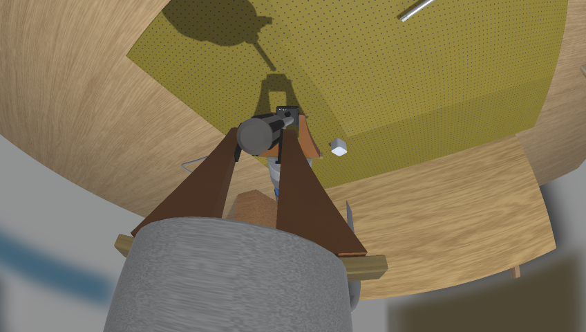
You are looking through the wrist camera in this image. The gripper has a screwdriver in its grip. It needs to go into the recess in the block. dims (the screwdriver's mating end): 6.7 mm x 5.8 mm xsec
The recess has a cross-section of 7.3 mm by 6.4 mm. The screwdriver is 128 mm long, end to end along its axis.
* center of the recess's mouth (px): (287, 114)
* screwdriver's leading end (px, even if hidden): (290, 119)
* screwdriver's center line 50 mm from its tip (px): (282, 123)
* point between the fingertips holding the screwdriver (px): (263, 131)
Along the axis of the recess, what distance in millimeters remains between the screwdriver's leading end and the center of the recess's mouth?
Hard to tell from nearly end-on: roughly 24 to 50 mm. A side view would help.
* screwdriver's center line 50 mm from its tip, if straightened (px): (286, 127)
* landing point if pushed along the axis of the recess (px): (292, 116)
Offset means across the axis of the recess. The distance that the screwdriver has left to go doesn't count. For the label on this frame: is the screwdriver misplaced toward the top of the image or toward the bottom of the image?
Bottom
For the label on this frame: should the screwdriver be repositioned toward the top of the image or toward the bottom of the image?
Top
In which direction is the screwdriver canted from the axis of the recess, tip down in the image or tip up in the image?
down
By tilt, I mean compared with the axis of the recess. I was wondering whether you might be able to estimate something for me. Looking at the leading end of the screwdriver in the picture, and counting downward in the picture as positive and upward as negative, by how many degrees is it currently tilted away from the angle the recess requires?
+3°
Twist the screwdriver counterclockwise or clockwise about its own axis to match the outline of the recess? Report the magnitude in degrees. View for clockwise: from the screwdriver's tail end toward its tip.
Unclear from this view: probably between 37 degrees clockwise and 3 degrees counterclockwise. A closer look or another angle would help.
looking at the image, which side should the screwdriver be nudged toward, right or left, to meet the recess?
left
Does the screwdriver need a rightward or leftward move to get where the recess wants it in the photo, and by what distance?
Leftward, 5 mm
